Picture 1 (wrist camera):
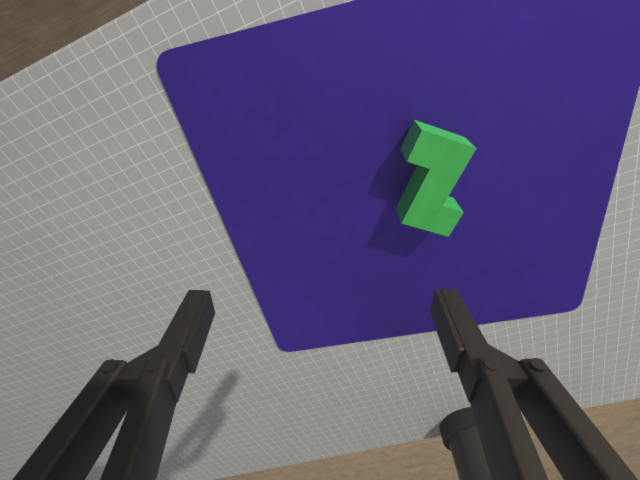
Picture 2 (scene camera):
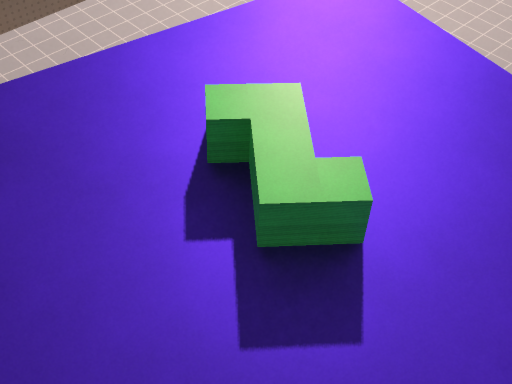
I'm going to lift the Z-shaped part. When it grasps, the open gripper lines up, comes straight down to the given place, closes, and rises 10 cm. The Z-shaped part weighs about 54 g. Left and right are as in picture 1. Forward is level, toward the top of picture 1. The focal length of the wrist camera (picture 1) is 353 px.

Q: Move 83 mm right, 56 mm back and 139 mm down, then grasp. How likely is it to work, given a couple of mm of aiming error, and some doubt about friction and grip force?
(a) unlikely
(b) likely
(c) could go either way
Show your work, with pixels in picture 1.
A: Open fingertips: (362, 234) and (474, 234)
Their height above the table: 8 mm
Way in: clear.
Between the pads: nothing. They close 2 mm to the side of it.
Answer: a

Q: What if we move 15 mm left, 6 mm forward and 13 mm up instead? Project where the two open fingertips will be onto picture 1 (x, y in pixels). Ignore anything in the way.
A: (162, 313) and (404, 312)

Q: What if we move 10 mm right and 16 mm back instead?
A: (240, 326) and (447, 326)

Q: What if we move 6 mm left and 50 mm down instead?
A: (224, 238) and (397, 237)

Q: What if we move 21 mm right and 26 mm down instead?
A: (268, 264) and (460, 263)
